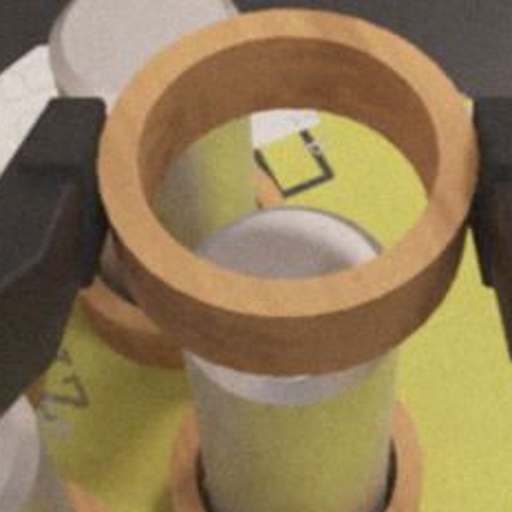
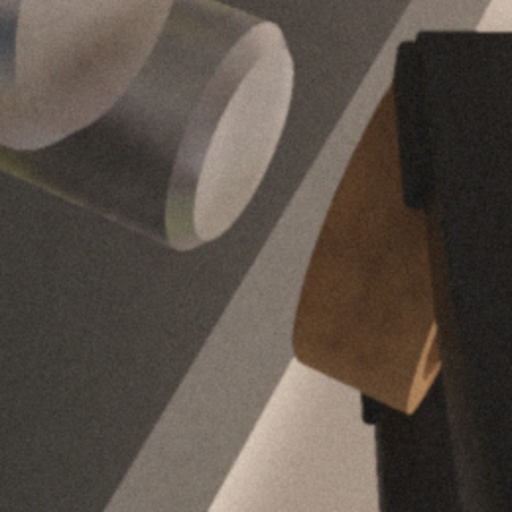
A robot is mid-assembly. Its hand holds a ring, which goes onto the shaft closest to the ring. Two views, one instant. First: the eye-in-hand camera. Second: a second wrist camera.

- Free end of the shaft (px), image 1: x=289, y=291
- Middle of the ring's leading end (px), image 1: x=290, y=219
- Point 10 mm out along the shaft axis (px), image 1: x=287, y=242
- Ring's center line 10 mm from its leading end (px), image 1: x=288, y=161
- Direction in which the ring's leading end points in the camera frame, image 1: [0.00, 0.60, 0.80]
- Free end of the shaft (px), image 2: x=245, y=145
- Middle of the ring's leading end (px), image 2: x=371, y=200
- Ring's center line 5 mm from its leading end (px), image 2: x=417, y=220
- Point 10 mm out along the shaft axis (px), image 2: x=333, y=183
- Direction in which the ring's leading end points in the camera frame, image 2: [-0.89, -0.39, 0.22]
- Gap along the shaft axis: 14.2 mm
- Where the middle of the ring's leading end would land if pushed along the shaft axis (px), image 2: x=246, y=147
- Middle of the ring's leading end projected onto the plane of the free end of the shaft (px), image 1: x=293, y=290
